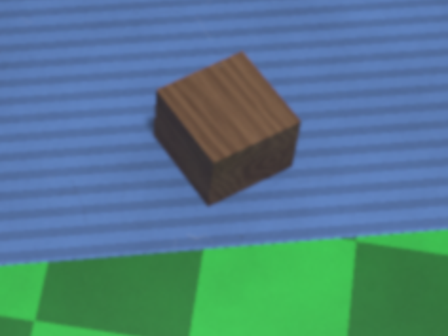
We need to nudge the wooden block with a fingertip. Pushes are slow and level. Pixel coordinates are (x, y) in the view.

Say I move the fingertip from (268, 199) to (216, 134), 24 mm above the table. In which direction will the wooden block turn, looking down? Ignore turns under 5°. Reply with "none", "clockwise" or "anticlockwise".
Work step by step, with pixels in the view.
In the view, it goes mostly up.
The center of mass is at (225, 128). Projected to the push's height, it's at (227, 114).
The push's line passes left of the center of mass.
Pushing up, left of the center of mass, turns it clockwise.
Answer: clockwise
